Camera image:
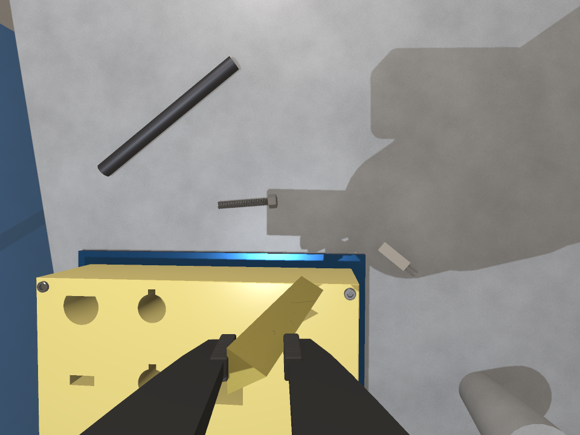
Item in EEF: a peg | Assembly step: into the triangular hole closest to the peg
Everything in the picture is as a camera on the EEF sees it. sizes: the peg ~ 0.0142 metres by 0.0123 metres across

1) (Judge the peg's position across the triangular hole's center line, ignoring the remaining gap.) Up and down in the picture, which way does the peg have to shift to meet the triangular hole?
Down

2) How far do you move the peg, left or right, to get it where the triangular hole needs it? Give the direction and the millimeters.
5 mm left

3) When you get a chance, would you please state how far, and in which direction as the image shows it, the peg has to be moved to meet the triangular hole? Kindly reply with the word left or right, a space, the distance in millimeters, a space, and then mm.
left 5 mm

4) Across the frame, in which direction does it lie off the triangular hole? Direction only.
right

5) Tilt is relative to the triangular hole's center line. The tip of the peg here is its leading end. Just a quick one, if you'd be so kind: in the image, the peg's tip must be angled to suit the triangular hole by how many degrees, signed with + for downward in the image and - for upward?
+2°

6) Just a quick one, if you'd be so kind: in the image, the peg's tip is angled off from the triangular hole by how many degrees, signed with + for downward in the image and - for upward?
-2°

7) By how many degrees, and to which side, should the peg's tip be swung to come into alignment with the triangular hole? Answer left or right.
10 degrees, left

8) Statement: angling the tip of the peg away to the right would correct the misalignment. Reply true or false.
false

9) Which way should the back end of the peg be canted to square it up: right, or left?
It should be canted right.
